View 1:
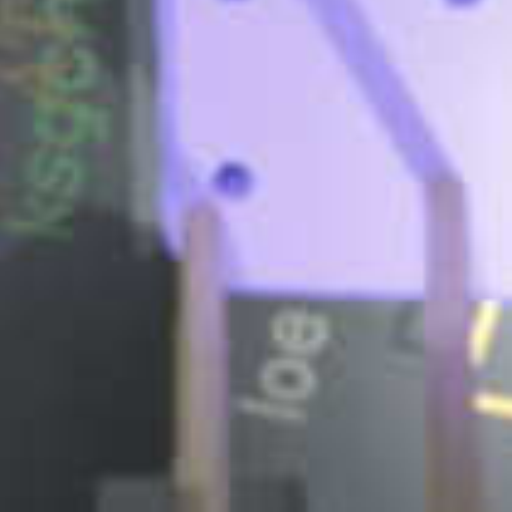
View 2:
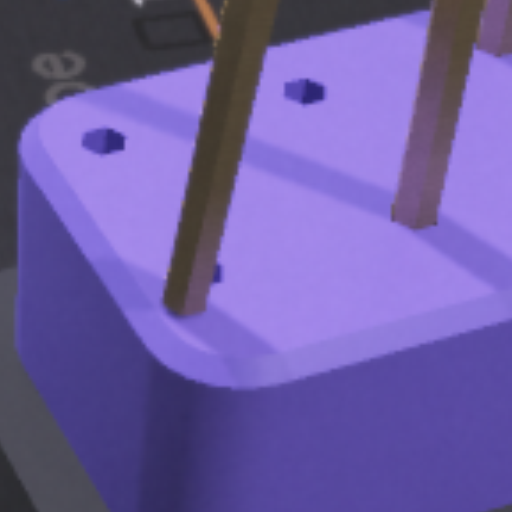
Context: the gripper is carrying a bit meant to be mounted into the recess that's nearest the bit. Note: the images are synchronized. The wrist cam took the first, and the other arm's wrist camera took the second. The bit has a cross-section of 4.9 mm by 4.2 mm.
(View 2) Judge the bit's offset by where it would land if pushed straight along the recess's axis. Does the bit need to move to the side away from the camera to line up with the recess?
Yes
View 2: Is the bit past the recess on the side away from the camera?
No
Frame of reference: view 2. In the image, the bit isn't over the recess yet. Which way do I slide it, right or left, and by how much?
Right, 1.2 mm
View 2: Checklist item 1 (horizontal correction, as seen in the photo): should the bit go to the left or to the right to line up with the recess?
Right
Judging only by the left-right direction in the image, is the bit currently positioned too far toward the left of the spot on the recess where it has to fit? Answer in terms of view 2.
Yes
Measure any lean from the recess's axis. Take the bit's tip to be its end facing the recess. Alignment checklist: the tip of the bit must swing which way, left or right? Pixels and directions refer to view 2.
right
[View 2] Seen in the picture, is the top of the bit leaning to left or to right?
right
